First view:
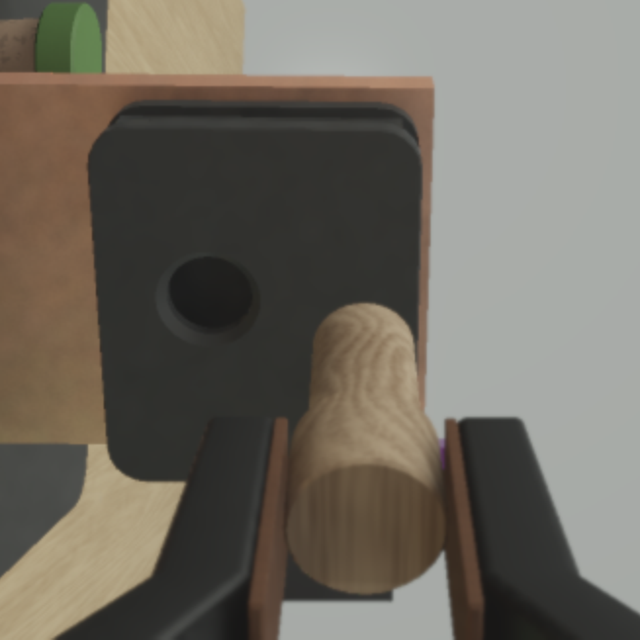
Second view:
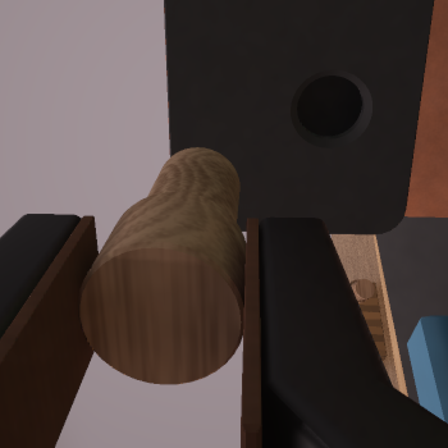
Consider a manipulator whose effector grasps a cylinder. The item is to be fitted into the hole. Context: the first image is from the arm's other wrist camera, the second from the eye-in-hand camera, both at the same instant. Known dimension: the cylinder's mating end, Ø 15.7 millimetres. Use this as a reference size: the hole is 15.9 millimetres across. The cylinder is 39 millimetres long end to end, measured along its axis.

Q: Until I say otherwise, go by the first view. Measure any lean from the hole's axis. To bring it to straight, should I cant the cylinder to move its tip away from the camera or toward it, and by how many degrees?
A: Tip away from the camera, 2°
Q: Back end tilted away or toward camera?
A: away
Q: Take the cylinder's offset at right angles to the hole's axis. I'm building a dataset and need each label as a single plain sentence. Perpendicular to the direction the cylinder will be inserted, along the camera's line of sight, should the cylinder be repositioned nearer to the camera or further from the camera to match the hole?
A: It should be repositioned further from the camera.
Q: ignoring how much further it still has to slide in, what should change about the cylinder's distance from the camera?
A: make it farther
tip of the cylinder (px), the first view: (363, 348)
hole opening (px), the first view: (208, 300)
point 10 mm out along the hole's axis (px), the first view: (199, 327)
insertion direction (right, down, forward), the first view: [0.00, -0.28, 0.96]
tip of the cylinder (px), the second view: (199, 186)
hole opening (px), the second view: (331, 110)
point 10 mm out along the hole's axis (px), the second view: (338, 122)
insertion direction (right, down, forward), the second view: [0.04, -0.34, 0.94]
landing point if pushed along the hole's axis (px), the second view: (211, 136)
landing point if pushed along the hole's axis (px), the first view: (363, 265)
